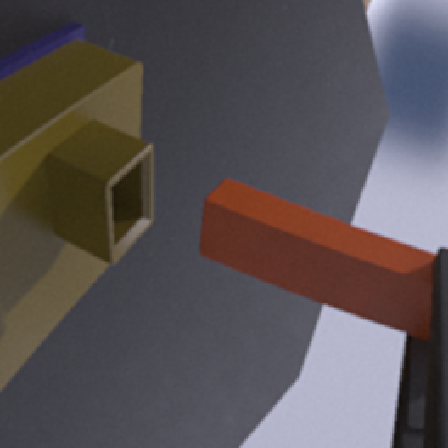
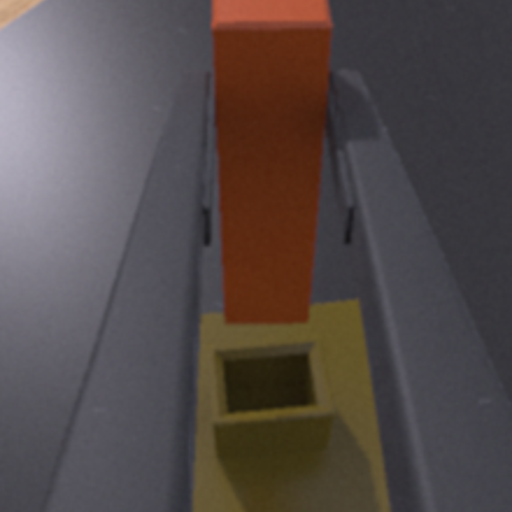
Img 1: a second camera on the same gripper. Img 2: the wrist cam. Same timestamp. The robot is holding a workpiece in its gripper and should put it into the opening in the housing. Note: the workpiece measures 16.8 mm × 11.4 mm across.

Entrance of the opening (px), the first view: (132, 205)
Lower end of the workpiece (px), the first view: (210, 215)
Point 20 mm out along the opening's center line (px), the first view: (201, 236)
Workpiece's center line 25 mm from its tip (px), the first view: (303, 252)
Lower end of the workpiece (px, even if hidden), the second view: (265, 303)
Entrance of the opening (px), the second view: (269, 379)
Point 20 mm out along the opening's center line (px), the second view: (270, 330)
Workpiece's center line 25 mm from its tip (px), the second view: (267, 227)
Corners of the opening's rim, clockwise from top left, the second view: (221, 356), (309, 348), (318, 401), (227, 410)
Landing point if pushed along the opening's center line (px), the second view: (264, 349)
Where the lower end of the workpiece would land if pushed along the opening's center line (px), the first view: (149, 188)
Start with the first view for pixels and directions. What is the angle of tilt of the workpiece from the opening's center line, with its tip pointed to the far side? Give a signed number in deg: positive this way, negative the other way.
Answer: 0
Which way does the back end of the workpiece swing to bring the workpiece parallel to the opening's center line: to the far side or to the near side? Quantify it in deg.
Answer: 0 degrees
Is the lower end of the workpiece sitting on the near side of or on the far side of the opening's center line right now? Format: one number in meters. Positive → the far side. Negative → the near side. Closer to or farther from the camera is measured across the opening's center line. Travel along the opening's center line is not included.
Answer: 0.0055
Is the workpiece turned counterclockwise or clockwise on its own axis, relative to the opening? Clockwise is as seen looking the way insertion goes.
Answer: Clockwise
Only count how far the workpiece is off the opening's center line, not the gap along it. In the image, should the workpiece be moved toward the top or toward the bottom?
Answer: Bottom
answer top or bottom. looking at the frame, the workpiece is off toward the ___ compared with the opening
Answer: top
